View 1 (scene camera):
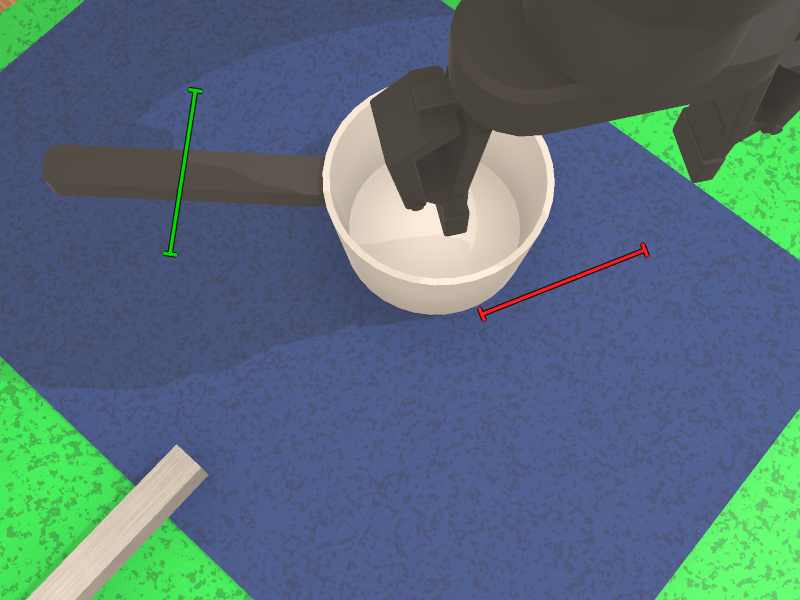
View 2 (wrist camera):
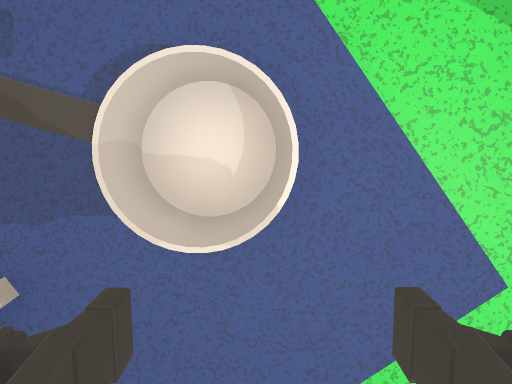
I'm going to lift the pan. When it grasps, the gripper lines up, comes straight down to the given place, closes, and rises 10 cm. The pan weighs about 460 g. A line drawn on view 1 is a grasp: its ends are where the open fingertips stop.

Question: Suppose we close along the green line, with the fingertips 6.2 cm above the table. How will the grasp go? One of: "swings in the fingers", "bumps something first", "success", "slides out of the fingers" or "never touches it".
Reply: never touches it
